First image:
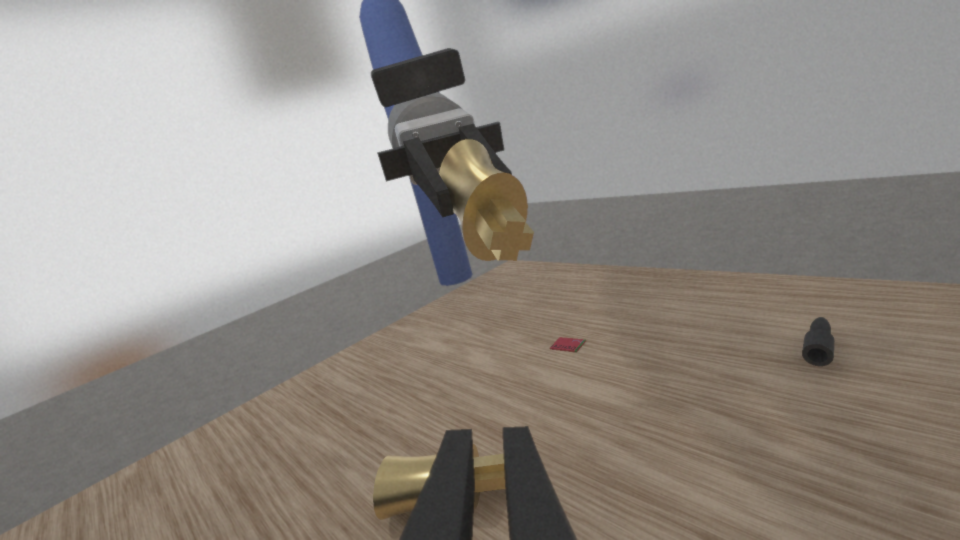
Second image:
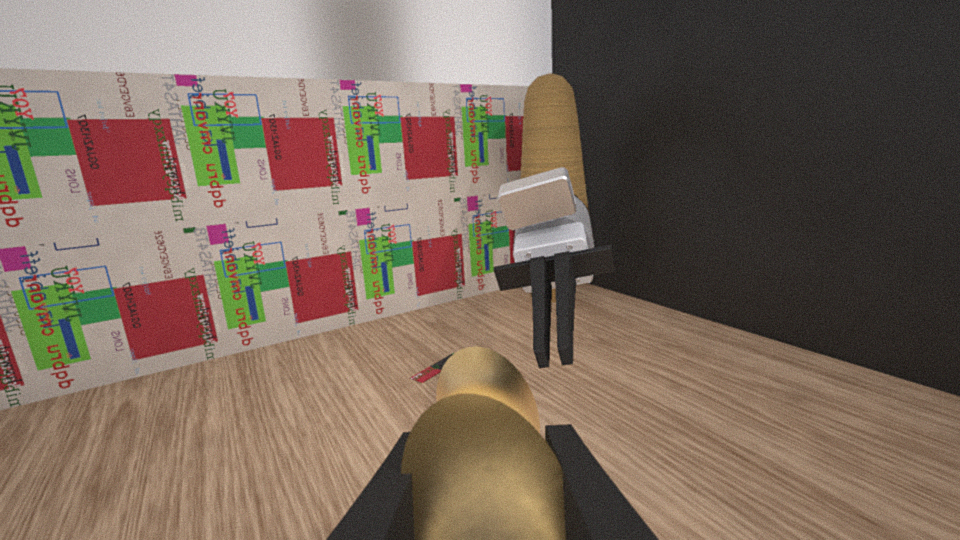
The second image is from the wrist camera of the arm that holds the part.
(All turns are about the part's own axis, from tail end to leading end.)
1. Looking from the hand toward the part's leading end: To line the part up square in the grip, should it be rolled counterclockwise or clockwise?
Clockwise

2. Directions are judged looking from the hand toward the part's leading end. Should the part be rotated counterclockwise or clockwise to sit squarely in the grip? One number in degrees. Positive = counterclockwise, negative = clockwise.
-20

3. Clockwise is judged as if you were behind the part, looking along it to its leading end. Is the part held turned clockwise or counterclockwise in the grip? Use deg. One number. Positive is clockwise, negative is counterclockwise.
-20

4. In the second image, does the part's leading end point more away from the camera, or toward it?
Away
